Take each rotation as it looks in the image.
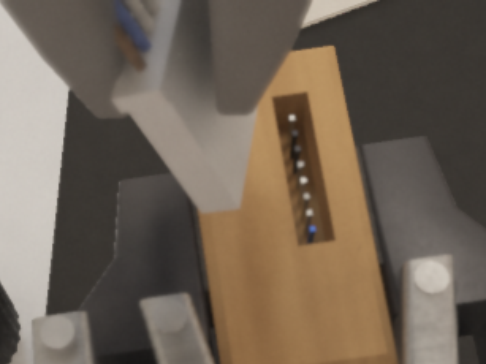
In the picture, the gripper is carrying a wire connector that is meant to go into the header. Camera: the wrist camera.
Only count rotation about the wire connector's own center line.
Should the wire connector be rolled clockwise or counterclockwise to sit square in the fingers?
Counterclockwise
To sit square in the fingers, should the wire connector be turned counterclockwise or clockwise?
Counterclockwise
